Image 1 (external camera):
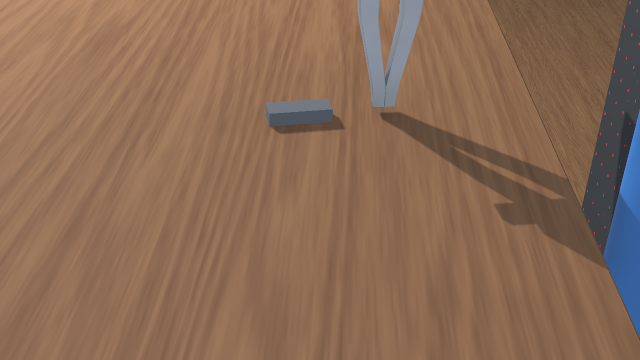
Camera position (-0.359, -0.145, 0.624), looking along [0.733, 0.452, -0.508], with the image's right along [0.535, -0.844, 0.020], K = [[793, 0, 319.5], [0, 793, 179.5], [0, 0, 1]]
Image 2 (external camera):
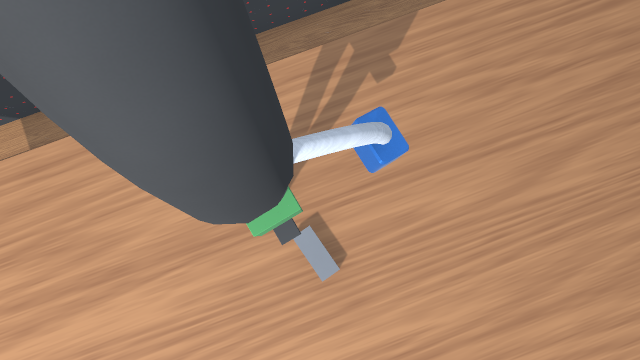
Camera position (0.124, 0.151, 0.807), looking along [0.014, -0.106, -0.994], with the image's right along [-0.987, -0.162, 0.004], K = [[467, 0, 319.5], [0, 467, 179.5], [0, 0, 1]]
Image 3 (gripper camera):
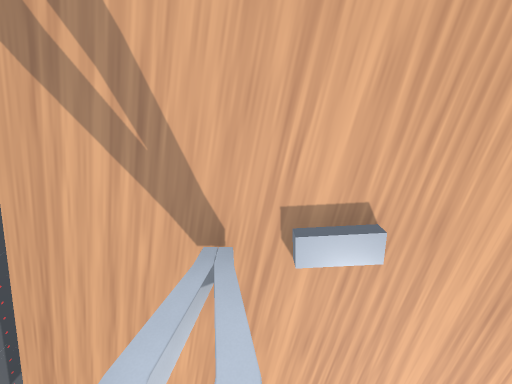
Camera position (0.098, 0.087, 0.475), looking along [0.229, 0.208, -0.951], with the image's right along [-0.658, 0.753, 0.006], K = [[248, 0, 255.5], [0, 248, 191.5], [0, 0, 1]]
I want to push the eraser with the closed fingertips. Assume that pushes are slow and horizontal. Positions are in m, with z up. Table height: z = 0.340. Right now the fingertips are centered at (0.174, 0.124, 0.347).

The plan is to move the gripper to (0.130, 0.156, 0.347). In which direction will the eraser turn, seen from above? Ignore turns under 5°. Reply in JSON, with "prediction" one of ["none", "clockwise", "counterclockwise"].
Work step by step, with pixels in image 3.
The push goes from (218, 256) to (308, 238).
In image 3, it goes mostly right.
The center of mass is at (337, 246).
The push's line passes above the center of mass.
Pushing right, above the center of mass, turns it clockwise.
Answer: {"prediction": "clockwise"}
